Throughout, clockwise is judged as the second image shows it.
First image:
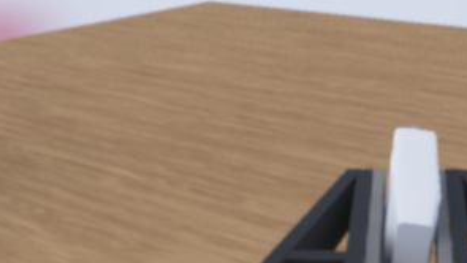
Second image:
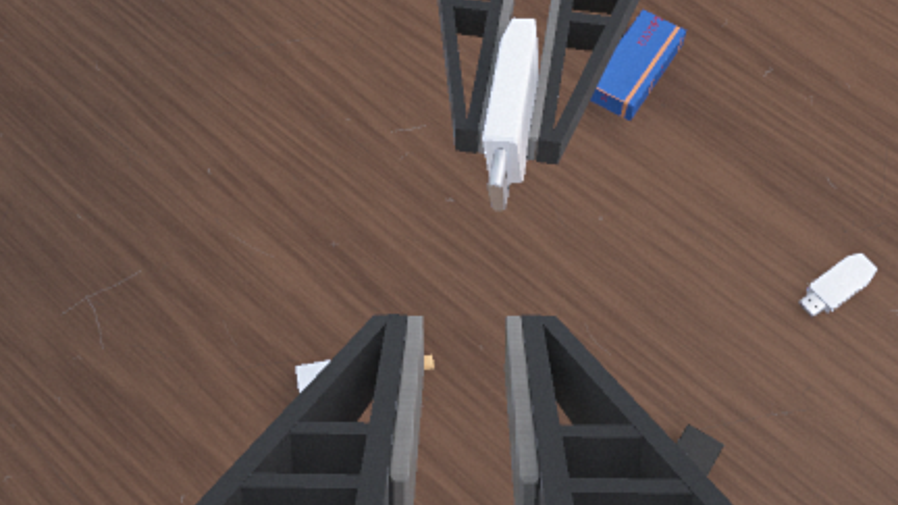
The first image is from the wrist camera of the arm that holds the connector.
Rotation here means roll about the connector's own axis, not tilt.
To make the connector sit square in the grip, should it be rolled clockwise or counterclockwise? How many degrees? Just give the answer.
8 degrees clockwise
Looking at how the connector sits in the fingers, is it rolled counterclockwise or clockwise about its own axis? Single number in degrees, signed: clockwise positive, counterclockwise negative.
-8
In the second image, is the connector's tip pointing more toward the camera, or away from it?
Toward
